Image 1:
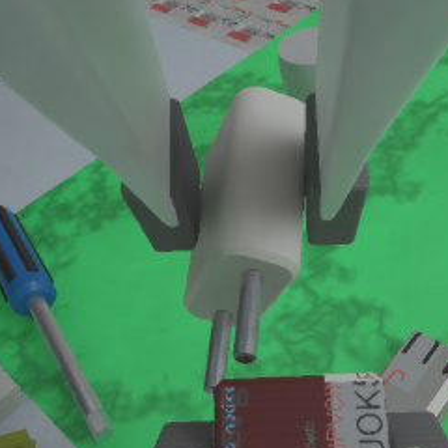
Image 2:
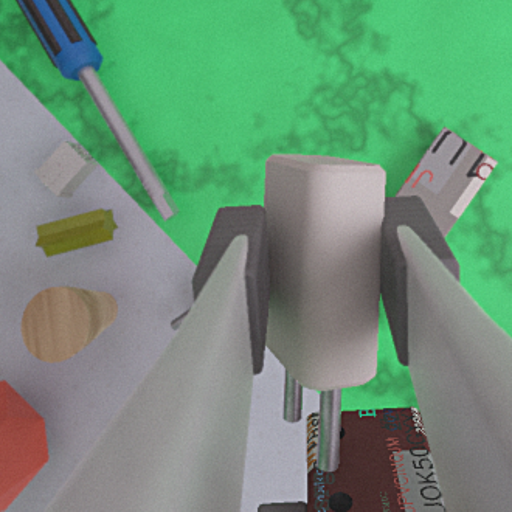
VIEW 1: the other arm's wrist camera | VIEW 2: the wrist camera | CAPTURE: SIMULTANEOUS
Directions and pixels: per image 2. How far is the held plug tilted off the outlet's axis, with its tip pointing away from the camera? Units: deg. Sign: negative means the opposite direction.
-10

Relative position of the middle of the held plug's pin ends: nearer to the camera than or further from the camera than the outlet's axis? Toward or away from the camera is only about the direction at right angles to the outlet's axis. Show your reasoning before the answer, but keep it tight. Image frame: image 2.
Image 2: tip at (308, 441), outlet at (337, 464)
Image 1: tip at (227, 377), outlet at (258, 396)
Let g be the gap along the axis, d the offset away from image 2's camera, and s the offset to the right in image 2
s ≈ -5.9 mm
In image 2 it looks 4.5 mm out along the axis: 0.75 g + 0.66 d + 0.02 s = 4.5
In image 1 it looks 3.9 mm out along the axis: 0.98 g - 0.18 d + 0.01 s = 3.9
Solving: g = 4.4 mm, d = 2.0 mm
So: further

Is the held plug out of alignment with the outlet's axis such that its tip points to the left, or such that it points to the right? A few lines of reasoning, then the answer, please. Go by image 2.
Tip at (308, 441)
50 mm back along its center line: (319, 210)
If it were straight, that would be at (294, 221)
The difference has a component of 25.0 px to the right
At about 4.8 px/mm, that's 25.0 / 4.8 = 5.2 mm
Its back end leans asin(5.2 / 50) = 6° that way, so its tip points to the left
So: left

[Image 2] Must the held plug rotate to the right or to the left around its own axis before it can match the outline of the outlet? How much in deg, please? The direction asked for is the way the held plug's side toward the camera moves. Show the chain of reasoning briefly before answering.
Across its tip, its midline runs from (299, 443) to (317, 439)
Matched to the outlet, that would run from (298, 441) to (318, 441)
So it's rolled about 23° to the right
So: left, 23 degrees

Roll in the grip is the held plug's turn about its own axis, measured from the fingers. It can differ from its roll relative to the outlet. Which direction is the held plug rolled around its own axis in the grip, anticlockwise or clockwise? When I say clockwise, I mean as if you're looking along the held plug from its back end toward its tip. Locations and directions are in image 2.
anticlockwise

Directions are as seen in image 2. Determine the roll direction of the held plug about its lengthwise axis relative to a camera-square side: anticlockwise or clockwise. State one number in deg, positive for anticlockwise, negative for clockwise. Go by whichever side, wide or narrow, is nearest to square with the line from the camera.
25

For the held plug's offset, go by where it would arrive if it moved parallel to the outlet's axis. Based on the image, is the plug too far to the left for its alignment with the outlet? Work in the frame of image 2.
Yes

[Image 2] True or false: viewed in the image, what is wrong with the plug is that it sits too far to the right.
False
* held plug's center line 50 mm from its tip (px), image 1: (251, 172)
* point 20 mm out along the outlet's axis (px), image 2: (332, 380)
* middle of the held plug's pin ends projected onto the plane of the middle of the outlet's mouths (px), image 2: (309, 459)
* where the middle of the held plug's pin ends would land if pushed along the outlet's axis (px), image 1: (228, 399)

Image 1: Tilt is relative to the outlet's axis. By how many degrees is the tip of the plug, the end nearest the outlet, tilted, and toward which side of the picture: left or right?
7° to the left

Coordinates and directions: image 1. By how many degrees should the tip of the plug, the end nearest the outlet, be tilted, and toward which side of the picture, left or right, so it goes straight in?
7° to the right
